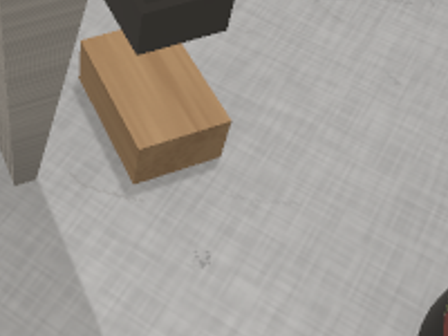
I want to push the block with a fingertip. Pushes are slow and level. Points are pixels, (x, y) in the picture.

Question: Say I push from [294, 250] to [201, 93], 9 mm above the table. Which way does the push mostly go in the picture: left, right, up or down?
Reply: up

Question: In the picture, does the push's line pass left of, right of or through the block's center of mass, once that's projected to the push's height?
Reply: Right of it

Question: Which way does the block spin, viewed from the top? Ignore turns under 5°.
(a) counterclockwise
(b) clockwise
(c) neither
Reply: a
